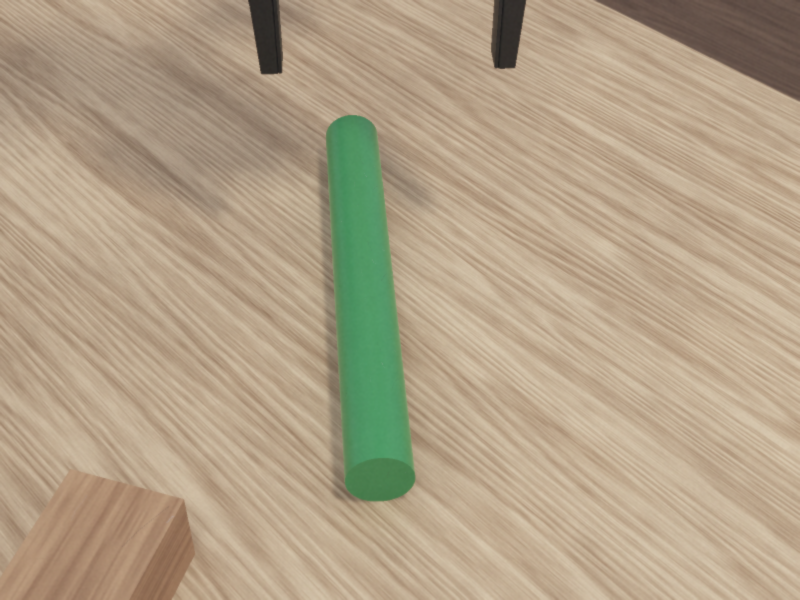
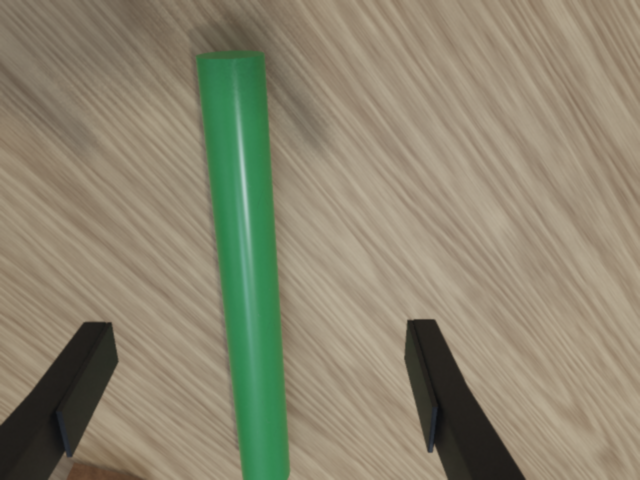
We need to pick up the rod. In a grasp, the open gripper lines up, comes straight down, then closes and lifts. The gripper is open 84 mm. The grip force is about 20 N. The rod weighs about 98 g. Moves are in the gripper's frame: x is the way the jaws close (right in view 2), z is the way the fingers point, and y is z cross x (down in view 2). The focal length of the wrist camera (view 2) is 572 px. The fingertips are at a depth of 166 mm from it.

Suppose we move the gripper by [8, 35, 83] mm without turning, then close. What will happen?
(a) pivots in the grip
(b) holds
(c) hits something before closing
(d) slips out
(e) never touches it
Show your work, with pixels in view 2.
Open fingertips: [201, 298] and [388, 297]
Their height above the table: 15 mm
Way in: clear.
The fingers overlap it by 11 mm from their tips.
Width at the pads: 24 mm
Once gripped, the pads press on it about 10° from head-on.
Weight: about 98 g
Center of mass: [251, 298], 2 mm horizontally from the middle of where it's gripped
The pads can hold that.
Answer: b
